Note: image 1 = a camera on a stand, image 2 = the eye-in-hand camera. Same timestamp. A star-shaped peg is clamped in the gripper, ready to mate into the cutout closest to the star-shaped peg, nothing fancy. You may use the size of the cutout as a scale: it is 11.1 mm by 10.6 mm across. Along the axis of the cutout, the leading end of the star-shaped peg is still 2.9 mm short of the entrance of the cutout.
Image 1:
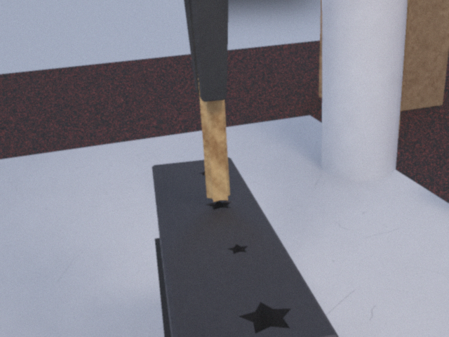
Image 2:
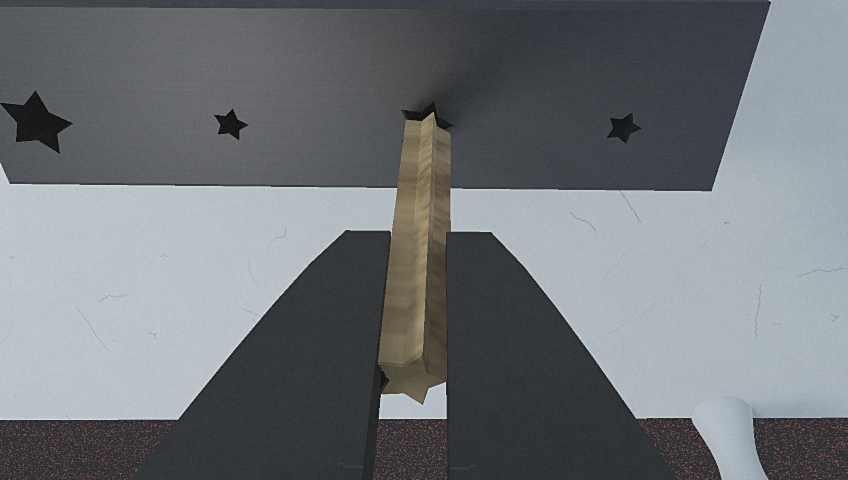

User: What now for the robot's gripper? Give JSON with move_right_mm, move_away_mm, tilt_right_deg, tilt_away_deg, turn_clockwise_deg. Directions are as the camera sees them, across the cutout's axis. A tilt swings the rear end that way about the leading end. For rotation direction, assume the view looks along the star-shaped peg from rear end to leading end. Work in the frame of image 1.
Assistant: {"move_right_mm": 0.0, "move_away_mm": 0.0, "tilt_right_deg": 0, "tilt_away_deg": 1, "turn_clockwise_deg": 0}
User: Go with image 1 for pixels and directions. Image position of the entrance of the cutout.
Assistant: (219, 204)
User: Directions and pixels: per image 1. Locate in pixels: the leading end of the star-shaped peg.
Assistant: (219, 198)
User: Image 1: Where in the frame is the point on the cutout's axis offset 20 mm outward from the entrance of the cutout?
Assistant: (216, 160)
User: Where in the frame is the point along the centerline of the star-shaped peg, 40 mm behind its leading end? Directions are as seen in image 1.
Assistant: (213, 106)
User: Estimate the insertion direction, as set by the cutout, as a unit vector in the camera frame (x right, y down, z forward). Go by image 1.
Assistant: [0.06, 0.95, 0.31]
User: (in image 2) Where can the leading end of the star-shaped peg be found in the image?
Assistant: (425, 132)
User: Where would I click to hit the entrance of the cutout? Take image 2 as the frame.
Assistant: (425, 126)
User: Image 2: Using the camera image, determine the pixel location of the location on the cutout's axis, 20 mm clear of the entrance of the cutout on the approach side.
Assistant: (424, 171)
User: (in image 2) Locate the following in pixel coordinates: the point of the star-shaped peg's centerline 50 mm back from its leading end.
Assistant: (416, 280)
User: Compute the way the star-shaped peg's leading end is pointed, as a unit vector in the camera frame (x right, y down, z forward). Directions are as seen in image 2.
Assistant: [0.03, -0.59, 0.81]
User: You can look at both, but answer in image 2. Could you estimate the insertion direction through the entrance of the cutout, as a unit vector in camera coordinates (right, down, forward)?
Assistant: [0.02, -0.59, 0.81]
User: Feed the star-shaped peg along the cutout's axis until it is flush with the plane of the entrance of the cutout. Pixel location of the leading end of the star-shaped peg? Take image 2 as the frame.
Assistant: (426, 126)
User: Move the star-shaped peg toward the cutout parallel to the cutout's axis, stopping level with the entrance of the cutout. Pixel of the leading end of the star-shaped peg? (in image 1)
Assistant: (219, 204)
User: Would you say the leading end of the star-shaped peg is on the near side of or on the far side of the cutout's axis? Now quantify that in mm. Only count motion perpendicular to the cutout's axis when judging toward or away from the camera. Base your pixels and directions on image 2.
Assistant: 0.0 mm
